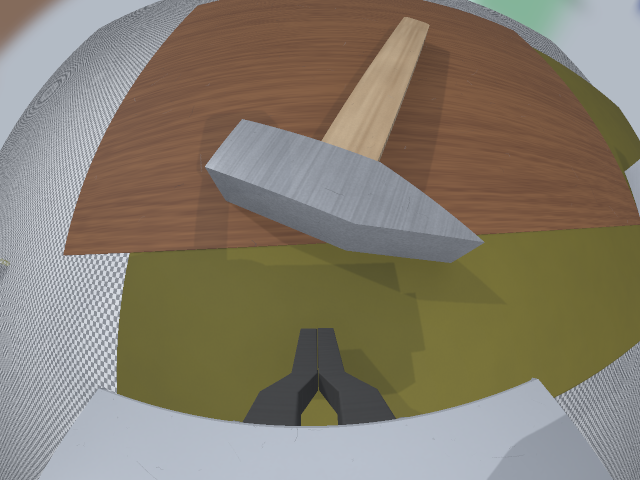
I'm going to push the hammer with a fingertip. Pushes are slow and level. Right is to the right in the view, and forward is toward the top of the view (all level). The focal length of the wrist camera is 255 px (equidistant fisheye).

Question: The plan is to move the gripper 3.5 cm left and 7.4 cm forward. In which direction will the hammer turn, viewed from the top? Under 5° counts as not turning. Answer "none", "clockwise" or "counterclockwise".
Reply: clockwise
